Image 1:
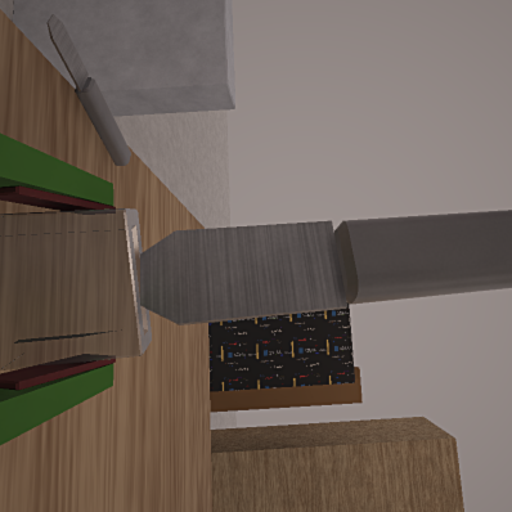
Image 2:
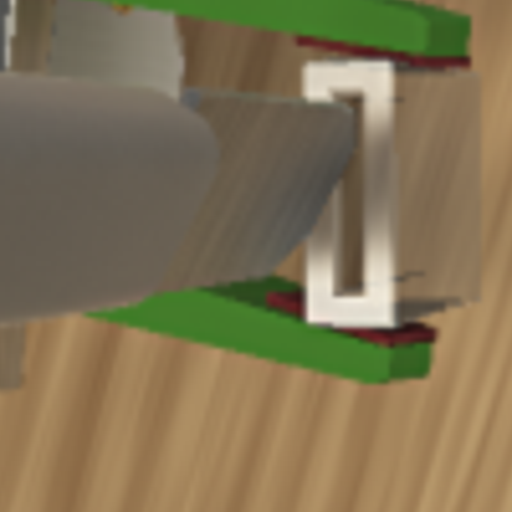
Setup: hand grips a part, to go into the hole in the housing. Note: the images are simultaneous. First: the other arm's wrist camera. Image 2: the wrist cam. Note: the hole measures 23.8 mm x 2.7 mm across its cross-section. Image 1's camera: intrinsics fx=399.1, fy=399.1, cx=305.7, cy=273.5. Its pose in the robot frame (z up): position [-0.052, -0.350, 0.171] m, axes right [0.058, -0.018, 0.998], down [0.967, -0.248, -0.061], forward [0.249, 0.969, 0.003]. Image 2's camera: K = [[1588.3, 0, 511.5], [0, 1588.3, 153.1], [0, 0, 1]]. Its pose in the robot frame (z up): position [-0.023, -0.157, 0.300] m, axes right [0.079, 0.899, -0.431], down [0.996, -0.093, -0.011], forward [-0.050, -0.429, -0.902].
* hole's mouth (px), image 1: (140, 280)
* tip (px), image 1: (140, 279)
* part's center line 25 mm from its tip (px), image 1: (250, 270)
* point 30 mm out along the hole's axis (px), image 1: (268, 270)
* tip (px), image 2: (329, 189)
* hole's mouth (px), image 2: (348, 193)
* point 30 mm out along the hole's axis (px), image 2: (243, 201)
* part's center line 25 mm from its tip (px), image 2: (241, 192)
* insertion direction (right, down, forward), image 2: [0.27, 0.00, 0.96]
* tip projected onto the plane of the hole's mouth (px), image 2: (331, 189)
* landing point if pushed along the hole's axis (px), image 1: (137, 279)

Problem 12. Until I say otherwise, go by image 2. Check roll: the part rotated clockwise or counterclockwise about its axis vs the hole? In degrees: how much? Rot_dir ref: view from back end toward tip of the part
30 degrees clockwise

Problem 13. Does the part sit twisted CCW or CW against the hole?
It sits twisted 30° CW.

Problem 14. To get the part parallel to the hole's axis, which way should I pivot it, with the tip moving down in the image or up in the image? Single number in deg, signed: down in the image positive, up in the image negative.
-1

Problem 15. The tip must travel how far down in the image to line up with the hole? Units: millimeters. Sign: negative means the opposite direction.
0.7

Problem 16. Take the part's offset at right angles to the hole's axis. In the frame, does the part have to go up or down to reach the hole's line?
It has to go down in the frame.

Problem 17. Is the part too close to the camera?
No.

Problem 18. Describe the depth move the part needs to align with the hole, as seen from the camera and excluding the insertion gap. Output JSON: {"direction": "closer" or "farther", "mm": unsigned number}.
{"direction": "closer", "mm": 2.2}

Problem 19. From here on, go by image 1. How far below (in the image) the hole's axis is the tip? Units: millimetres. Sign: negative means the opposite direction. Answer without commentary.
-0.2

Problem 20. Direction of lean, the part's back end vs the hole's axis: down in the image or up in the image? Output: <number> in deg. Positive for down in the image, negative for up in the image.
-1

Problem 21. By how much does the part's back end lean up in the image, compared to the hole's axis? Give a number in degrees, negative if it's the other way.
1
